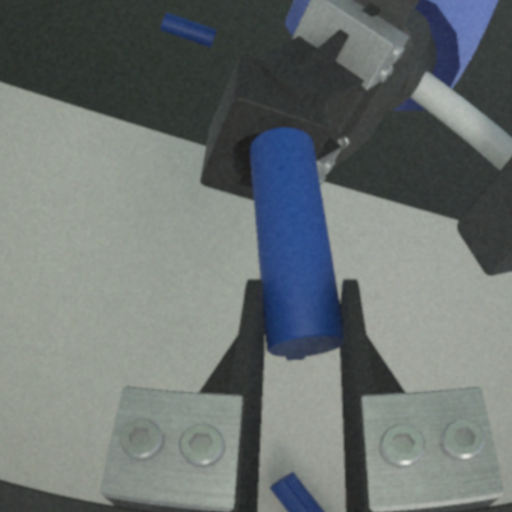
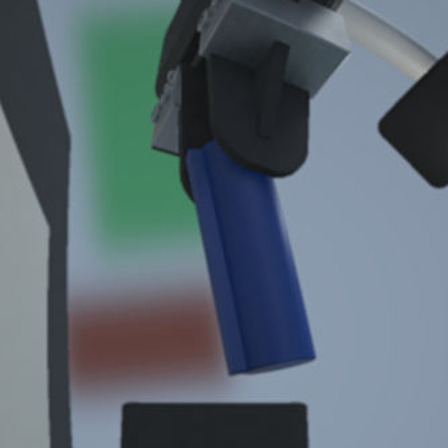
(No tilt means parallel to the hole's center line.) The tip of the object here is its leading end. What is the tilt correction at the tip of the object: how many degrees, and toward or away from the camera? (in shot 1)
14° away from the camera

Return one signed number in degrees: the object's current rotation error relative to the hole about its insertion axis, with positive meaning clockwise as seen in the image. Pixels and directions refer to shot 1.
-12

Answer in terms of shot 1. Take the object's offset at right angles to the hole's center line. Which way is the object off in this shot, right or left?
It's off to the right.

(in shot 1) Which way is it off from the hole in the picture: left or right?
Right

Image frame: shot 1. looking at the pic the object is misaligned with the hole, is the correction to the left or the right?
to the left

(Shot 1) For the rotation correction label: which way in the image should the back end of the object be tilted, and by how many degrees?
Left, 5°

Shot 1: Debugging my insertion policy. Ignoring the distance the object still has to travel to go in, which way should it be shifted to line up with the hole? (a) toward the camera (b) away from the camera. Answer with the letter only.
b

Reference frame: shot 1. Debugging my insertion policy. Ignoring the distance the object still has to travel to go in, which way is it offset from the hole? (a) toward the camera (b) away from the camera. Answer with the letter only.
a
